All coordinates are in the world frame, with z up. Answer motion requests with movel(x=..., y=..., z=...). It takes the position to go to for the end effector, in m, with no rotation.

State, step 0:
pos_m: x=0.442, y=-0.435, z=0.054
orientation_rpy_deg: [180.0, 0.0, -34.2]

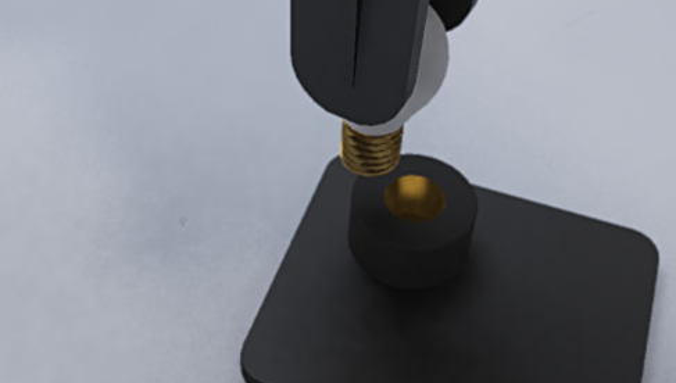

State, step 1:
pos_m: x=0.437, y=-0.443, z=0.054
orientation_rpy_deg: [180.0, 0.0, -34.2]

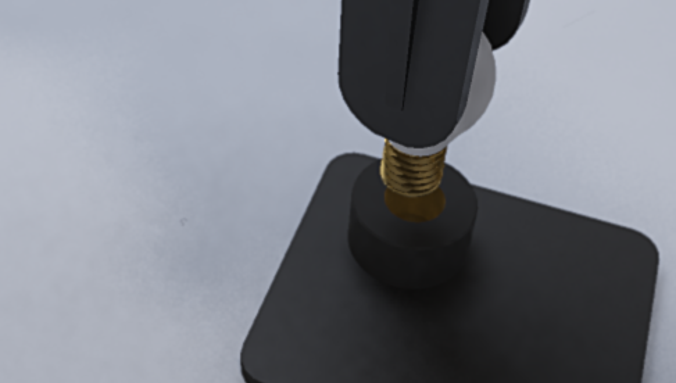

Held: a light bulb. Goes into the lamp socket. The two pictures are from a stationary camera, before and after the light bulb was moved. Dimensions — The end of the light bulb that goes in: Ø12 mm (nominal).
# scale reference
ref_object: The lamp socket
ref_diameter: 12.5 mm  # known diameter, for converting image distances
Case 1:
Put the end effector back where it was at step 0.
movel(x=0.442, y=-0.435, z=0.054)
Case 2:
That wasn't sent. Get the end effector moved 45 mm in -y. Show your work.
Now at x=0.437, y=-0.443, z=0.054
Move by x=0.000, y=-0.045, z=0.000
x: 0.437 + 0.000 = 0.437
y: -0.443 - 0.045 = -0.488
z: 0.054 + 0.000 = 0.054
=> movel(x=0.437, y=-0.488, z=0.054)
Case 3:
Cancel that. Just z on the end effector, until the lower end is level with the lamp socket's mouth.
movel(x=0.437, y=-0.443, z=0.042)
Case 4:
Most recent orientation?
[180.0, 0.0, -34.2]
